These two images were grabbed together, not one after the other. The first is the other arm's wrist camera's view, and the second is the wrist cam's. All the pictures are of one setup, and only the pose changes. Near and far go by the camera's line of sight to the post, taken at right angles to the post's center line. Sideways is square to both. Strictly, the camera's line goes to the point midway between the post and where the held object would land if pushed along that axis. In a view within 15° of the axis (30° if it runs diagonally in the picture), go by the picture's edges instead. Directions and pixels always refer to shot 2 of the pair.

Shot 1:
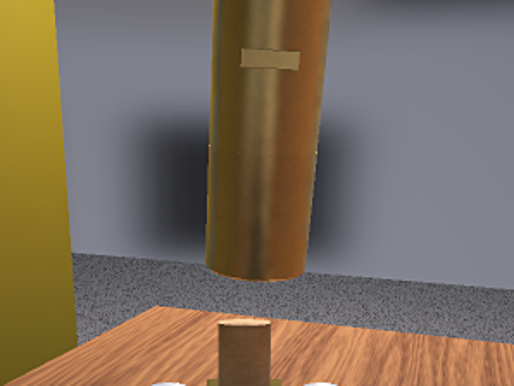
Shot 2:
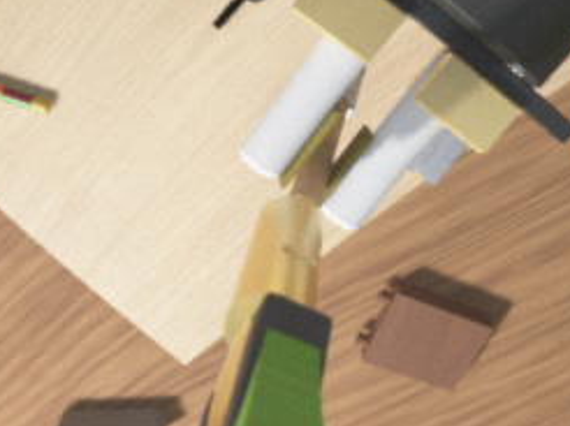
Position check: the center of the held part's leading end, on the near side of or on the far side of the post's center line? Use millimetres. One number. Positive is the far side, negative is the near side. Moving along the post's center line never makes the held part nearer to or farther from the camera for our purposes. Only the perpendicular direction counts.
-0.5
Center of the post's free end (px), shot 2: [302, 209]

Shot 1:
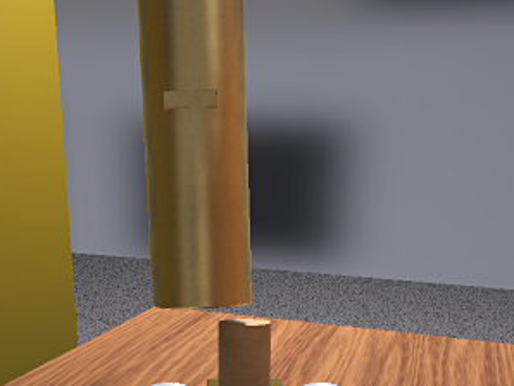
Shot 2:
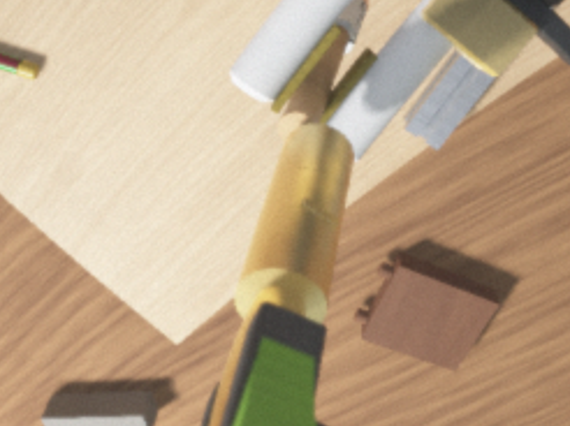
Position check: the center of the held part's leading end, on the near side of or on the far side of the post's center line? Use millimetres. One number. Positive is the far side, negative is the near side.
2.4
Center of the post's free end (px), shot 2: [296, 130]

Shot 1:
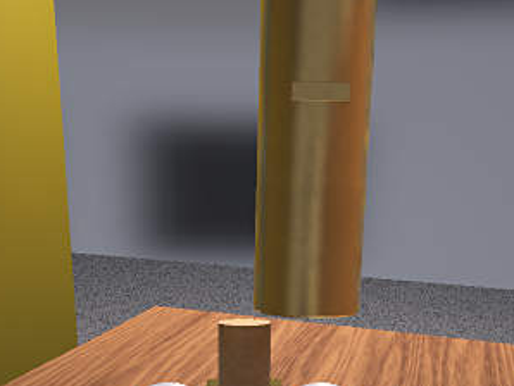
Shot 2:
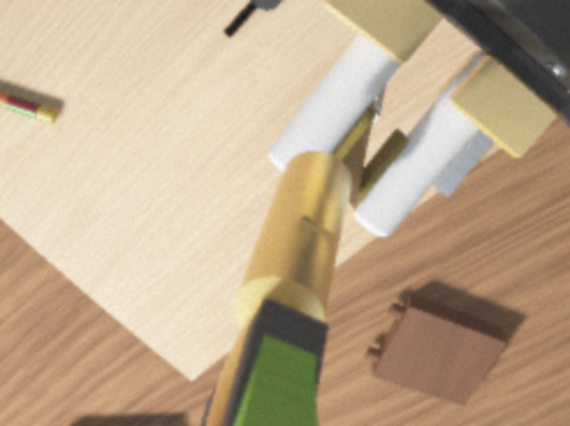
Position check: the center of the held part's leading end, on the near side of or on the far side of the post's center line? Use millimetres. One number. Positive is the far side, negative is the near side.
-8.6
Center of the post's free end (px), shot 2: [336, 213]

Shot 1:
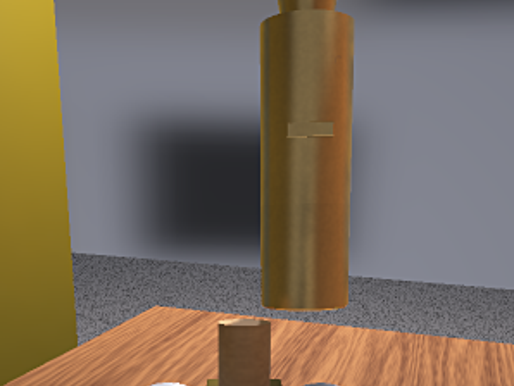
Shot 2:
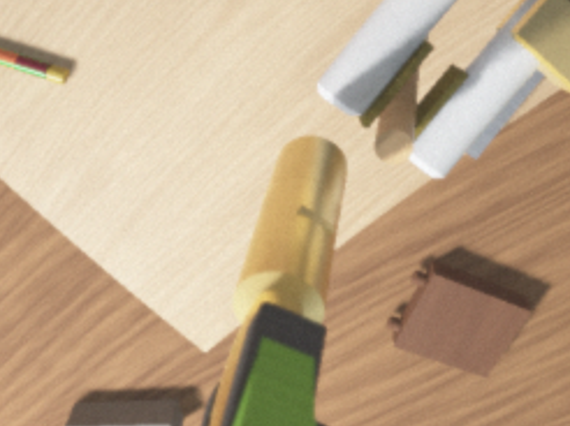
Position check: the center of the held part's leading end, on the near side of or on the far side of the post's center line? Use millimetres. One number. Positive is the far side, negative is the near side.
7.9
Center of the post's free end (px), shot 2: [393, 147]
